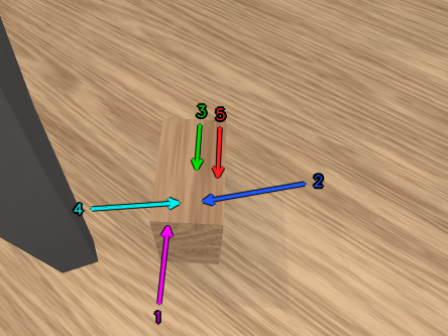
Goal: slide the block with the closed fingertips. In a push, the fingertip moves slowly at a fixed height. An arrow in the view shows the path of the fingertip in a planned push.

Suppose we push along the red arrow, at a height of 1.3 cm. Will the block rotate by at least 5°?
Yes.
